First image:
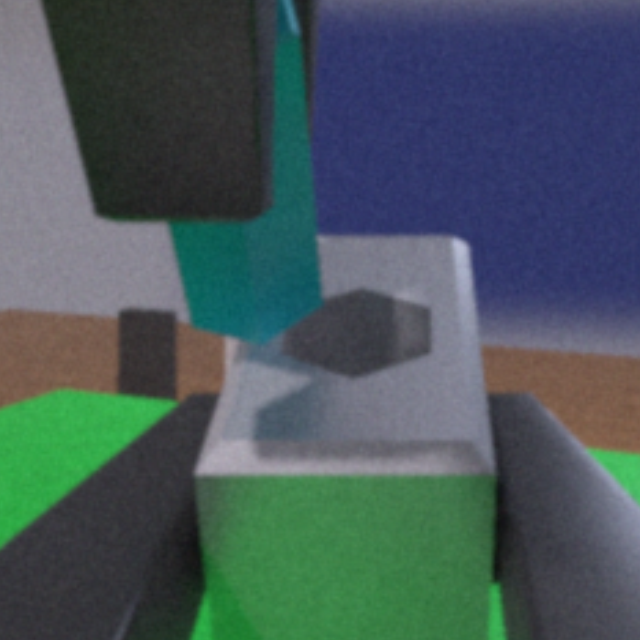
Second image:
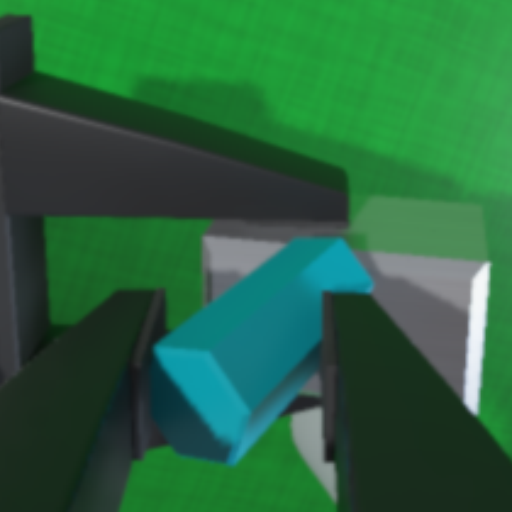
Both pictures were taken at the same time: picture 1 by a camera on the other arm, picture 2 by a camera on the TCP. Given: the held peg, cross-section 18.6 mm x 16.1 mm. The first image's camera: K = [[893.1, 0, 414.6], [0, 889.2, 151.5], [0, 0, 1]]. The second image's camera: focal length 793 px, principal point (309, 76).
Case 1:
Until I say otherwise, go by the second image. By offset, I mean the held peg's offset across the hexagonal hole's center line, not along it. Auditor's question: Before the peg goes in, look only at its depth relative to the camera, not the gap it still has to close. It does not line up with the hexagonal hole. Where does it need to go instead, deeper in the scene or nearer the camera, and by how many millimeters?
Deeper in the scene, 13.0 mm

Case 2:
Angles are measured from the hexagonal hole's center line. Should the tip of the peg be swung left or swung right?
It should be swung left.

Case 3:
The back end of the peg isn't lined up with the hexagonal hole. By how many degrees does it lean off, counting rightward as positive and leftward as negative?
-18°

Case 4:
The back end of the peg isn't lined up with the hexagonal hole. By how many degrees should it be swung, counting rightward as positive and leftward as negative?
+18°

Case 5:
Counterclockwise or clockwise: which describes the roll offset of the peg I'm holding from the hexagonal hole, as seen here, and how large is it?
Counterclockwise, 13°.

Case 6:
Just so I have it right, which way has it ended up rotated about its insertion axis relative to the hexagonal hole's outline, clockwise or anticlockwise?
Anticlockwise

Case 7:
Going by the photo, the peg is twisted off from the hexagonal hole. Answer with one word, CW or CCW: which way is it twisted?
CCW
